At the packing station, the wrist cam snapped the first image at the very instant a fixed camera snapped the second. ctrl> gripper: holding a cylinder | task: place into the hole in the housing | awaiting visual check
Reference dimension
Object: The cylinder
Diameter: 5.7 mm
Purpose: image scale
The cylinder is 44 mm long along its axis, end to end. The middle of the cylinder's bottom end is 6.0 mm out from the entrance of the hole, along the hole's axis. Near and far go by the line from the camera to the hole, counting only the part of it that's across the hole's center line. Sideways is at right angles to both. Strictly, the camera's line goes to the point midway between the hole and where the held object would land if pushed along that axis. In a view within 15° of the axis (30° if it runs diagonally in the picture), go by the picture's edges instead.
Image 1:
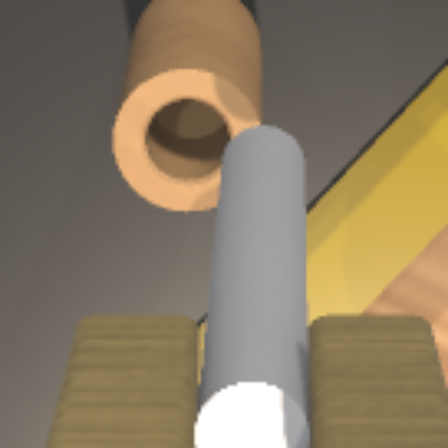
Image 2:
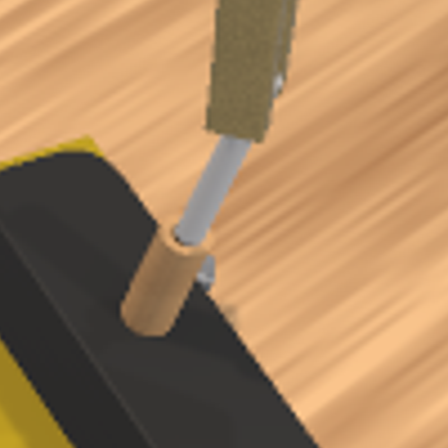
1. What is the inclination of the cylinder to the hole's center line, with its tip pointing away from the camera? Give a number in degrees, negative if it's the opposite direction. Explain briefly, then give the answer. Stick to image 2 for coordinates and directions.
Tip at [190, 233]
20 mm back along its center line: [223, 165]
If it were straight, that would be at [223, 166]
The difference has a component of 1.3 px away from the camera
At about 3.89 px/mm, that's 1.3 / 3.89 = 0.3 mm
Its rear end leans asin(0.3 / 20) = 1° that way, so its tip points towards the camera
=> -1

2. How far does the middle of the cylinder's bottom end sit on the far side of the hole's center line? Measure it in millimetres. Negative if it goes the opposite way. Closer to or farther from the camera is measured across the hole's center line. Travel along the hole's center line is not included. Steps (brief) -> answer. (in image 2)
Image 2: tip at [190, 233], hole at [186, 233]
Image 1: tip at [263, 165], hole at [187, 141]
Let g be the gap along the axis, d the offset away from image 2's camera, and s the offset to the right in image 2
s ≈ 0.5 mm
In image 2 it looks 0.3 mm out along the axis: 0.69 g + 0.73 d = 0.3
In image 1 it looks 5.3 mm across the axis (right is positive): -1.0 d - 0.03 s = 5.3
Solving: g = 6.1 mm, d = -5.3 mm
=> -5.3
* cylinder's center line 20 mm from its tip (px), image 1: [259, 266]
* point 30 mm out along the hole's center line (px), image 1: [173, 292]
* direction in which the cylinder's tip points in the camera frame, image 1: [0.02, -0.26, 0.97]
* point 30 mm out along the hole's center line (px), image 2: [236, 133]
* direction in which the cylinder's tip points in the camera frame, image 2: [-0.12, 0.62, 0.77]
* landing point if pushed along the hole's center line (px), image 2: [180, 253]
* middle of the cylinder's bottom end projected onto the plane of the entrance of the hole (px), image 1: [262, 139]

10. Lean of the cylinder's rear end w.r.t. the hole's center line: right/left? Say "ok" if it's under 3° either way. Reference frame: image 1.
ok

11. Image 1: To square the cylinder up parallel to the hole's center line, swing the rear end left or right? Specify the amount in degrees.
1° right

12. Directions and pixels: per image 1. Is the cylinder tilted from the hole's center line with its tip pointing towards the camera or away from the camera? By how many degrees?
0°
